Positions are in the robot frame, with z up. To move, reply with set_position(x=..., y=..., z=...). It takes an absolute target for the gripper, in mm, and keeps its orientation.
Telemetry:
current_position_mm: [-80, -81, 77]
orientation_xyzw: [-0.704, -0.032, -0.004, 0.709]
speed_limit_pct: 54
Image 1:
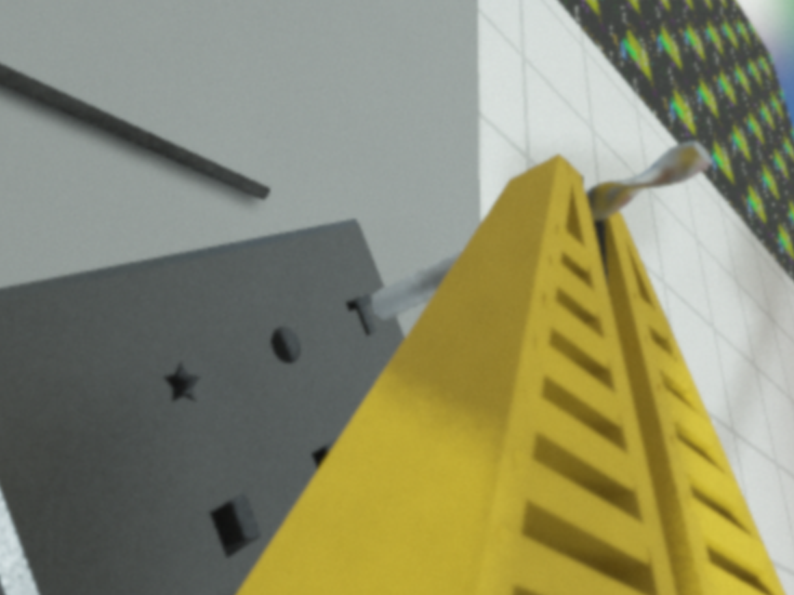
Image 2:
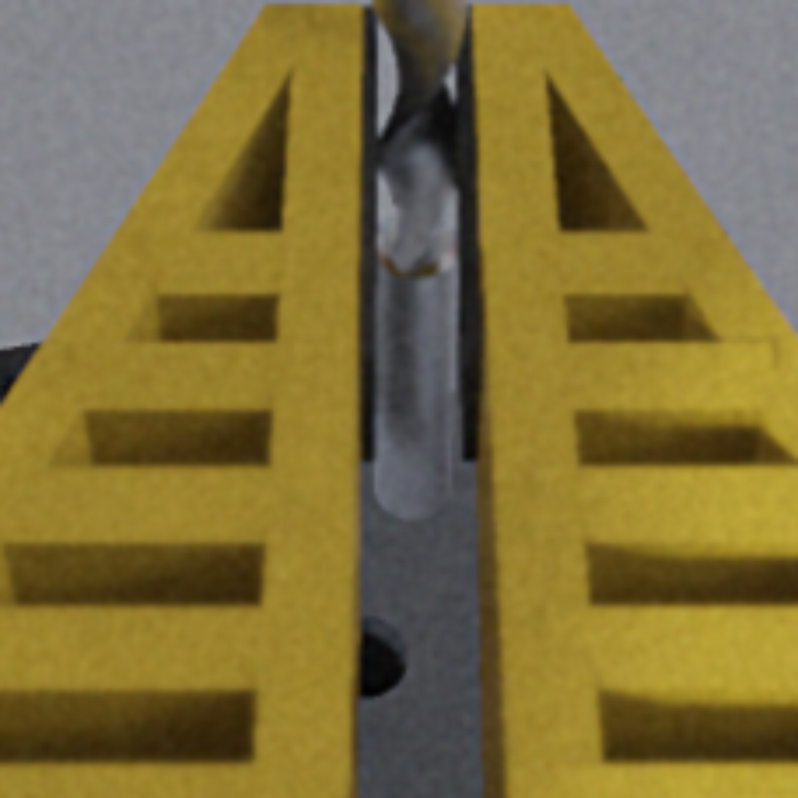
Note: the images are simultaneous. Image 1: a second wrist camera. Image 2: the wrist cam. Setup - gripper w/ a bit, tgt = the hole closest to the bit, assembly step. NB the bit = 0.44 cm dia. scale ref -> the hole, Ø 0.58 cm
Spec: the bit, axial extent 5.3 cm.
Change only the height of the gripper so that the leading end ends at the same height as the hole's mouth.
set_position(x=-80, y=-81, z=60)

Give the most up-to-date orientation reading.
[-0.704, -0.032, -0.004, 0.709]
